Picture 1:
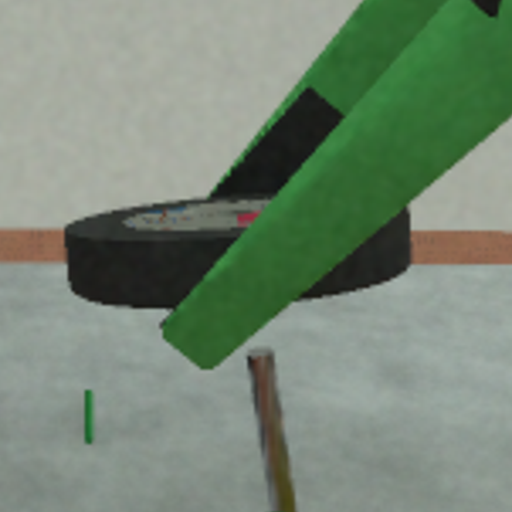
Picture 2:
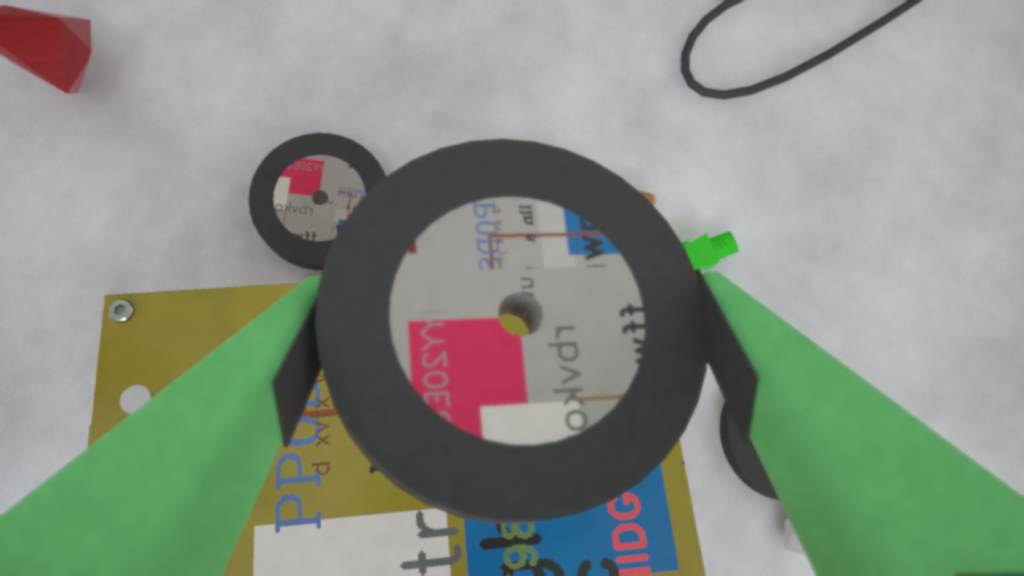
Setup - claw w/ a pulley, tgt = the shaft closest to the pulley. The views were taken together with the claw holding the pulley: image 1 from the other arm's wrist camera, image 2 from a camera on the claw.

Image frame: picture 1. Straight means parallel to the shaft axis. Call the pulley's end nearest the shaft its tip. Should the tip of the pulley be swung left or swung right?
It should be swung right.
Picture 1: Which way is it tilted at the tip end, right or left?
left
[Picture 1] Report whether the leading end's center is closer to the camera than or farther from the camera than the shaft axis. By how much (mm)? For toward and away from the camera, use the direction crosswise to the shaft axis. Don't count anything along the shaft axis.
2 mm closer
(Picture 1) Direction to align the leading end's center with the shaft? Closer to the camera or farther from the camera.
farther
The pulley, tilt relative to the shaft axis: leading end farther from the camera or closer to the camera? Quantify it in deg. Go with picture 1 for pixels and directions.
5° closer
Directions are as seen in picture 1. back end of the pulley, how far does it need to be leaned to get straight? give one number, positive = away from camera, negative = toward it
-5°
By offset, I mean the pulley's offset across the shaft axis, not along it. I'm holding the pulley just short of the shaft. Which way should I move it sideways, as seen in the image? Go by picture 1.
Right.
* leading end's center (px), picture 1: (239,274)
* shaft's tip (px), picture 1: (259,352)
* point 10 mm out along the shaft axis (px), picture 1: (251,297)
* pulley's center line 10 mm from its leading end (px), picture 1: (234,216)
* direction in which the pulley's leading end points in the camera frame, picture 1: [0.09, 0.99, 0.14]
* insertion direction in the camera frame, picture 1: [0.16, 0.96, 0.23]
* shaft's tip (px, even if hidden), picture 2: (512,369)
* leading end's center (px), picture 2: (508,334)
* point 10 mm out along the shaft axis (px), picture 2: (517,351)
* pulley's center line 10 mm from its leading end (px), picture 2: (520,315)
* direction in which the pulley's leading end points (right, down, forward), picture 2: [-0.18, 0.32, 0.93]
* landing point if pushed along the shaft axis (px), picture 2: (502,362)
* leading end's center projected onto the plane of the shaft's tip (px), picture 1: (251,356)
